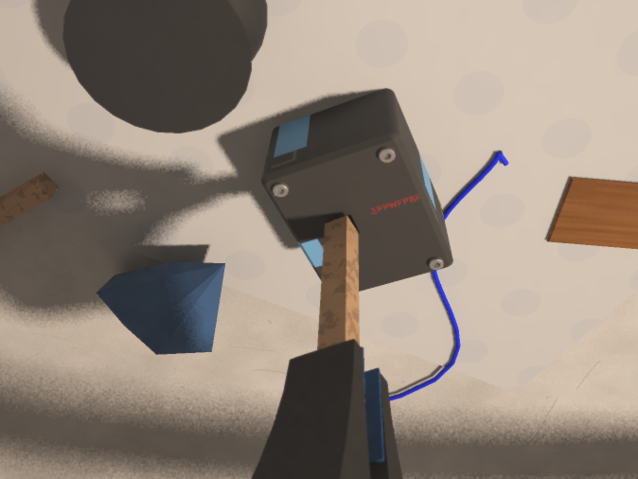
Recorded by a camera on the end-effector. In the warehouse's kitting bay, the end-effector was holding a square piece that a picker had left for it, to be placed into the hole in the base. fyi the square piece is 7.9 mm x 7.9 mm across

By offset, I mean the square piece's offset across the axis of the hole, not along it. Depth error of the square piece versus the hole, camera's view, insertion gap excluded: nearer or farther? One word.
nearer
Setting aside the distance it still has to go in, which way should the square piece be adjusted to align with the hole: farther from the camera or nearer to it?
Farther
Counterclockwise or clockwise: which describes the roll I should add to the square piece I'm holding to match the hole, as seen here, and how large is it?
Clockwise, 5°.
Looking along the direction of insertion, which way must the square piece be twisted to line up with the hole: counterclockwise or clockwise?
clockwise
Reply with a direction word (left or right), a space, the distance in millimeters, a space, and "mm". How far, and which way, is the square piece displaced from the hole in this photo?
left 0.6 mm
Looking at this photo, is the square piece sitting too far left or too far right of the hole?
It's sitting too far left.
